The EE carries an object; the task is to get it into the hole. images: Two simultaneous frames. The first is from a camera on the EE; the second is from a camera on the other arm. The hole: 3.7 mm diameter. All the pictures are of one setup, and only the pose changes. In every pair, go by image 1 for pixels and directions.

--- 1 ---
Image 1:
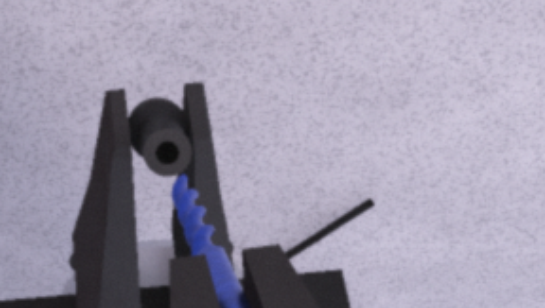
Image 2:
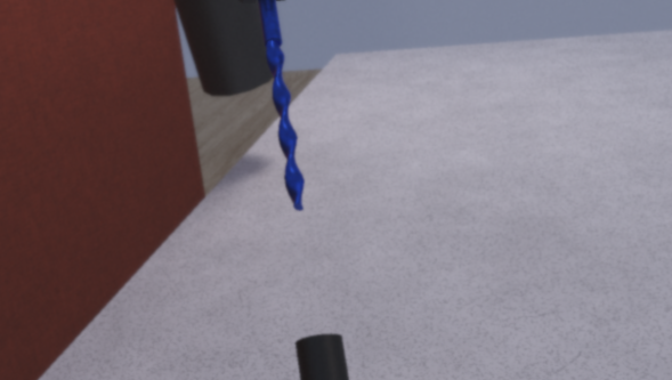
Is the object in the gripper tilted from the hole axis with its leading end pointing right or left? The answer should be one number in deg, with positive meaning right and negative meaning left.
0.0
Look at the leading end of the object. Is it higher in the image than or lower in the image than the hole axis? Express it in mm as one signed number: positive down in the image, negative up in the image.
0.0
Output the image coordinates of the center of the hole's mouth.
(167, 152)

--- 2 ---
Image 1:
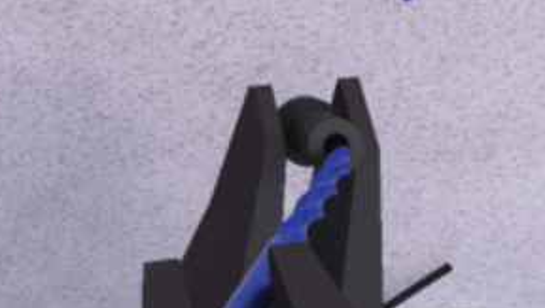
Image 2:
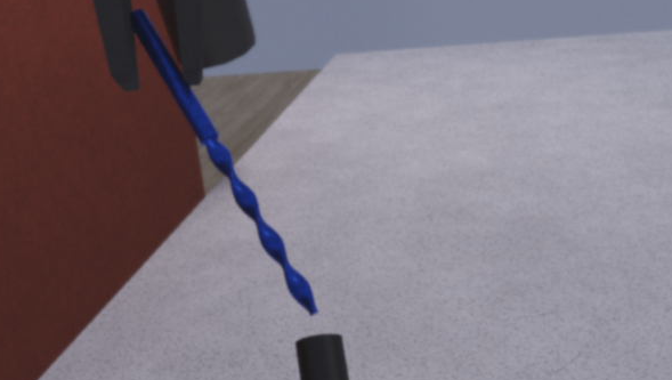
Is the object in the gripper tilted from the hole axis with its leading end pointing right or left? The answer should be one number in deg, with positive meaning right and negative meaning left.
+22.4
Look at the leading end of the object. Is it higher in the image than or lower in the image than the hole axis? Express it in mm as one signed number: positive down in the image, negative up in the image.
+1.1
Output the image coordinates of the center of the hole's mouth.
(336, 146)

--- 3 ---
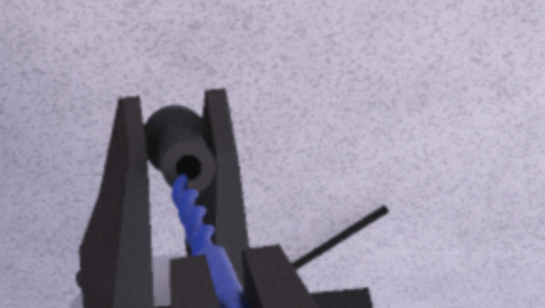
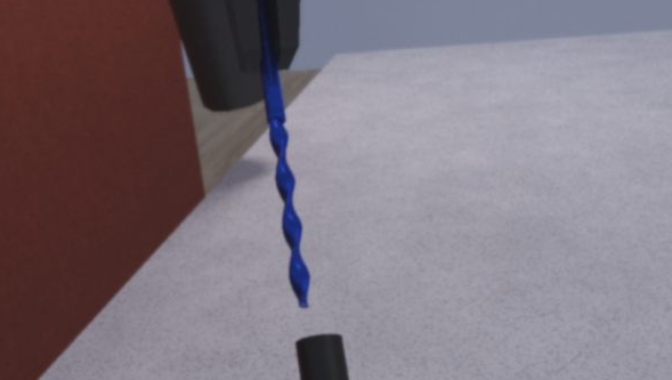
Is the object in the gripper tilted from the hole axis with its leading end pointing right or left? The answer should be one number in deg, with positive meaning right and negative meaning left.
0.0
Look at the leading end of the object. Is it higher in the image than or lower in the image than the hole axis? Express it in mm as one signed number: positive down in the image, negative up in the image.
+1.5
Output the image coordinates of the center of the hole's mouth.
(188, 167)

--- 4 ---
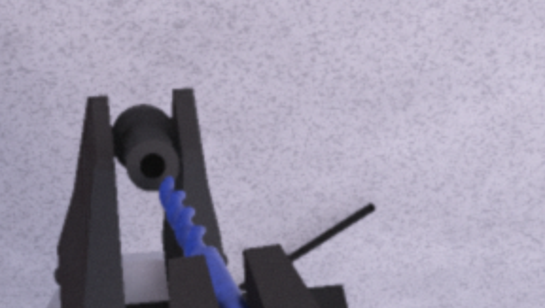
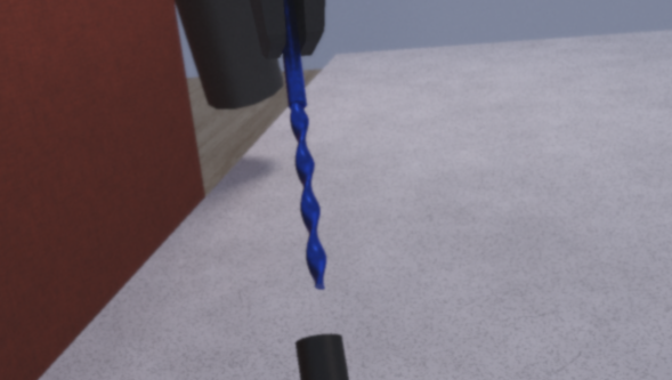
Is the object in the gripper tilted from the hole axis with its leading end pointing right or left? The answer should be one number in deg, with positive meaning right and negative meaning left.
-1.9
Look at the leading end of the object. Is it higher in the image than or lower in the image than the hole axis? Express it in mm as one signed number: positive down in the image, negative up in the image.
+1.3
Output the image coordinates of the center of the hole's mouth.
(152, 166)
